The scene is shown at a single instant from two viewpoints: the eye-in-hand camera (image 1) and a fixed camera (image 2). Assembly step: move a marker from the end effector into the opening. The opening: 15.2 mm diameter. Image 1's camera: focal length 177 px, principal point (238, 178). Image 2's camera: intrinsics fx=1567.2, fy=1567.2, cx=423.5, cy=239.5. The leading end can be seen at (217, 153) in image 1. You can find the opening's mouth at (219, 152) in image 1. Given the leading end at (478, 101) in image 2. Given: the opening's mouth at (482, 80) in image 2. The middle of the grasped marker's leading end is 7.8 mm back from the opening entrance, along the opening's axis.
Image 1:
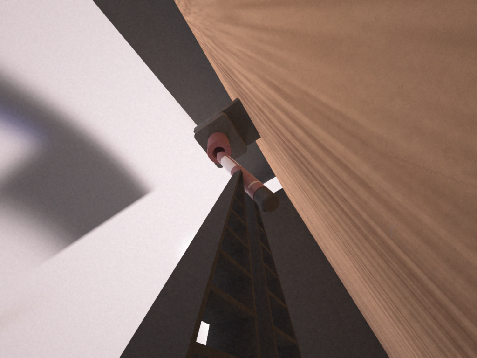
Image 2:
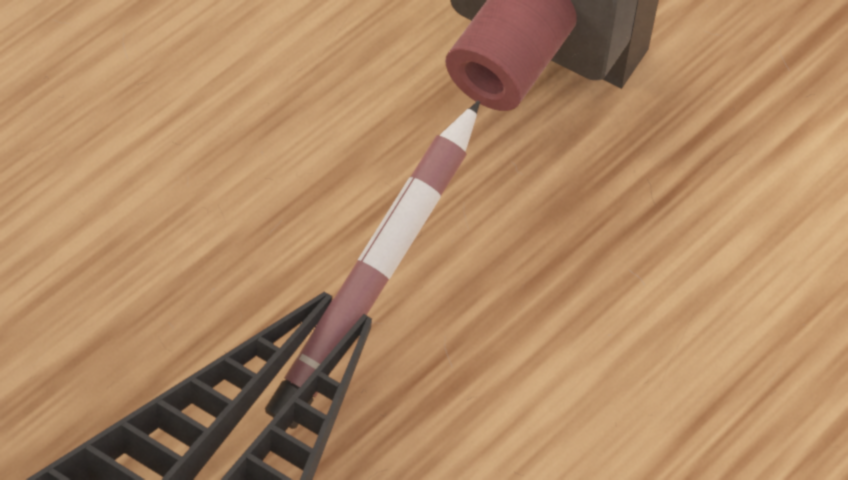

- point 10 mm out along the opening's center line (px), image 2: (466, 102)
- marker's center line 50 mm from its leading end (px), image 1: (231, 166)
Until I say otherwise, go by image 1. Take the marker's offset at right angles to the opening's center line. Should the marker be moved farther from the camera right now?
Yes
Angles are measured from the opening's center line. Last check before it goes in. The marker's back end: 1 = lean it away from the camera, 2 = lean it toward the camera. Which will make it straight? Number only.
1
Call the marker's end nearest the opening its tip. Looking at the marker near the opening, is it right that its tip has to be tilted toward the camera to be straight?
Yes
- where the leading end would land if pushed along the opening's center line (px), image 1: (217, 150)
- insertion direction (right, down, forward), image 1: [-0.14, -0.50, 0.85]
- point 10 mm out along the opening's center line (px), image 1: (219, 156)
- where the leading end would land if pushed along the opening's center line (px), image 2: (490, 84)
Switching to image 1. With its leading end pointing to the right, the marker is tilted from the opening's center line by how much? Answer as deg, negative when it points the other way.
-13
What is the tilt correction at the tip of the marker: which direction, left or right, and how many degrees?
Right, 13°
